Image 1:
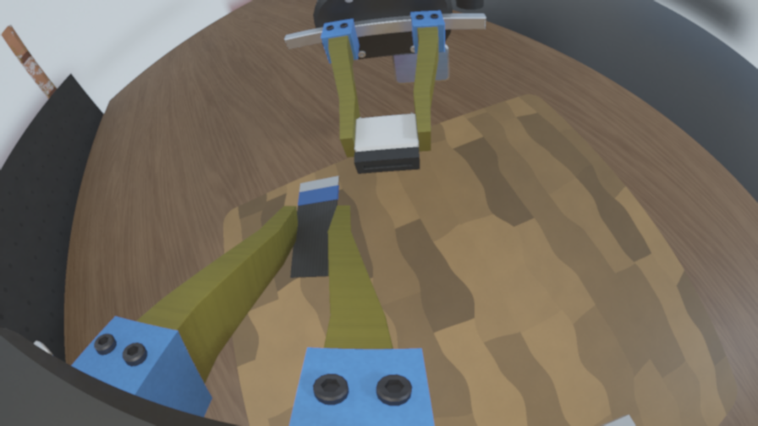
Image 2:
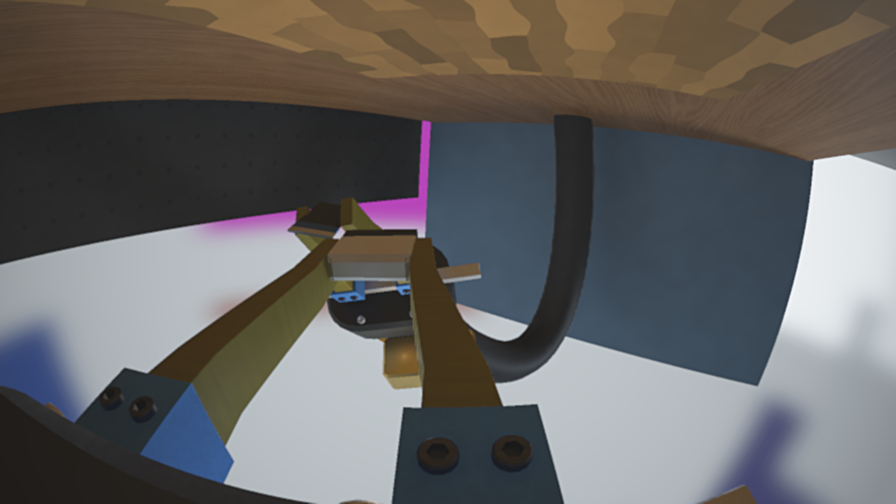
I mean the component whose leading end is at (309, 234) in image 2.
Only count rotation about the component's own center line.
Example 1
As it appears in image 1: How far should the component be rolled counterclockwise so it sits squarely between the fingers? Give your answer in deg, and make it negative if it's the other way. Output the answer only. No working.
-19
